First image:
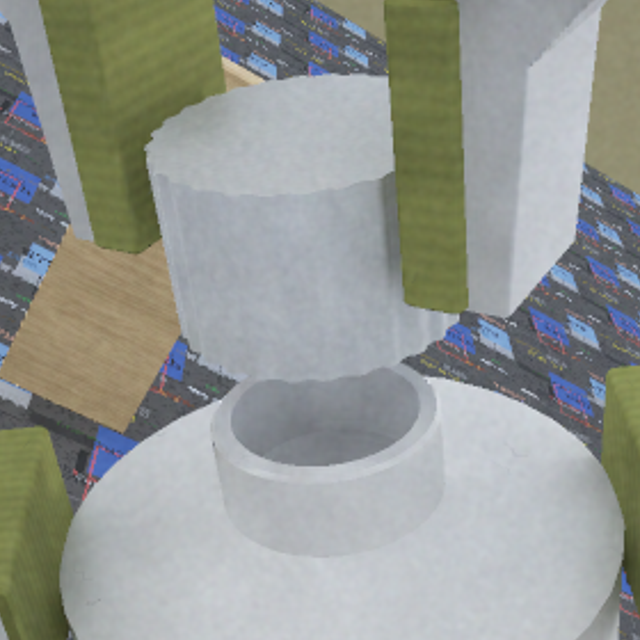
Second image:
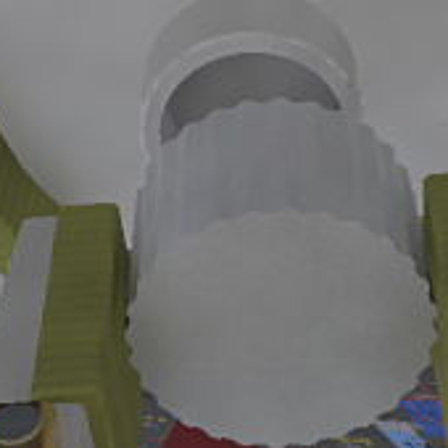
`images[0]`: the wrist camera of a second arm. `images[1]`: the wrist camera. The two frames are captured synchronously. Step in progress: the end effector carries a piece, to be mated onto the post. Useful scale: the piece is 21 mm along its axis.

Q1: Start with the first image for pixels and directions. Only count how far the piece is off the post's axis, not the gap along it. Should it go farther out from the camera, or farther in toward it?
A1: Farther in toward the camera, 5.2 mm.
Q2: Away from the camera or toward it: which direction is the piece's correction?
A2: Toward the camera.
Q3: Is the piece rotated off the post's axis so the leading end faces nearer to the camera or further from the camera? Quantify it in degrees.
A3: 1° further
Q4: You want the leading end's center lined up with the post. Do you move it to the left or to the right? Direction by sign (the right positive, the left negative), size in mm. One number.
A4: -1.1
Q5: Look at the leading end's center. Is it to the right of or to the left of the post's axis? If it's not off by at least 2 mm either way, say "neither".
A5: neither
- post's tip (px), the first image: (325, 409)
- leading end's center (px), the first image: (322, 304)
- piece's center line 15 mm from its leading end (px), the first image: (307, 180)
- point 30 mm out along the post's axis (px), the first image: (295, 163)
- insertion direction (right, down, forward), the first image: [0.09, 0.80, 0.60]
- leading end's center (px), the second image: (275, 220)
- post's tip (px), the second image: (252, 133)
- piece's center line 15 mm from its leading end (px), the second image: (279, 302)
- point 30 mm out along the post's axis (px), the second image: (258, 293)
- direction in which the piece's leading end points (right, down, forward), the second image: [-0.03, -0.62, 0.78]
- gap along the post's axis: 10.9 mm
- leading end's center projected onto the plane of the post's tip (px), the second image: (272, 166)
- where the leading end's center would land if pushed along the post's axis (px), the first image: (331, 385)
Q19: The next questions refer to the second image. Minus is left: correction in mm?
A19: -2.2 mm
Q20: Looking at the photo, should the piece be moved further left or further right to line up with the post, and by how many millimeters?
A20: Further left, 2.2 mm
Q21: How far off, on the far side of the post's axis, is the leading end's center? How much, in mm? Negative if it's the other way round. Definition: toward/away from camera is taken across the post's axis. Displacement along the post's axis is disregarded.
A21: 4.8
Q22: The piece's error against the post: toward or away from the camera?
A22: Away
